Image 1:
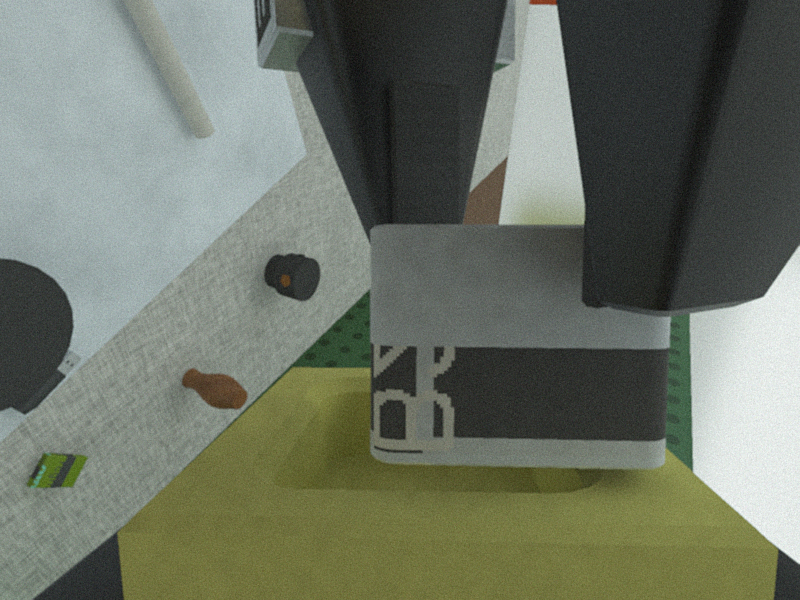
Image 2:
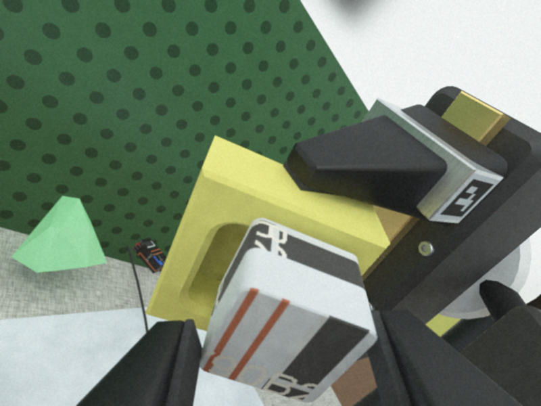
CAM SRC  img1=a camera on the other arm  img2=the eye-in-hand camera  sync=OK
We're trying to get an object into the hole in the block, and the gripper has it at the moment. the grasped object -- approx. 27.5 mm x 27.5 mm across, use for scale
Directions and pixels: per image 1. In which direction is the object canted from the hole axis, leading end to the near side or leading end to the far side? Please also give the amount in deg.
Near side, 4 degrees
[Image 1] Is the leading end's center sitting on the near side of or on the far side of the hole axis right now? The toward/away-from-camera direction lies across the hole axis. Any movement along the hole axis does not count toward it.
Near side
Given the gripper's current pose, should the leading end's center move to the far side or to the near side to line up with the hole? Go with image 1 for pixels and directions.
Far side
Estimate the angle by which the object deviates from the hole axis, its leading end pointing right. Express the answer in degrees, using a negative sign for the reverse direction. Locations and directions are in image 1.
-1
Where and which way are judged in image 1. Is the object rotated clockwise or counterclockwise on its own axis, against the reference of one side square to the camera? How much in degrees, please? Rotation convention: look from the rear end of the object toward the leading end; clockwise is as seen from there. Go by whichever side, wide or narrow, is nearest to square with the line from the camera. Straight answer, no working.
Counterclockwise, 9 degrees
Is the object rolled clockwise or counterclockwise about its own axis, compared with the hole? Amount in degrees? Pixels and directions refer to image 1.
Counterclockwise, 1 degree
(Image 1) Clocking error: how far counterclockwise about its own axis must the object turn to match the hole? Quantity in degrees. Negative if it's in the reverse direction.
-1
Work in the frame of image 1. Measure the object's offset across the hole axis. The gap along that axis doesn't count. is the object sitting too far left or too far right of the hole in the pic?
too far right
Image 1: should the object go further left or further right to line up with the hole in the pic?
further left
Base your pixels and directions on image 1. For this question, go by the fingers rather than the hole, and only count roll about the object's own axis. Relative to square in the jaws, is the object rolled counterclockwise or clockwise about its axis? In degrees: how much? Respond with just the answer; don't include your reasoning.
Clockwise, 27 degrees
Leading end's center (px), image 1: x=495, y=420
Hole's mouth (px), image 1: x=425, y=417
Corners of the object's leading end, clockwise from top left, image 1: x=388, y=389, x=575, y=392, x=676, y=472, x=367, y=464
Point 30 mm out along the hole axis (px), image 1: x=423, y=178
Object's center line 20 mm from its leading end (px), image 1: x=498, y=251
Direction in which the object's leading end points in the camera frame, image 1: [0.00, 1.00, 0.06]
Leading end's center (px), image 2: x=284, y=274
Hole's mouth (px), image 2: x=257, y=287
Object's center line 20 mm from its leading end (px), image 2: x=282, y=345
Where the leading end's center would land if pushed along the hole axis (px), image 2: x=284, y=271
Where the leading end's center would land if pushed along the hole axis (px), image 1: x=495, y=430
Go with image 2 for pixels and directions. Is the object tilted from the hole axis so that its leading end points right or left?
Right
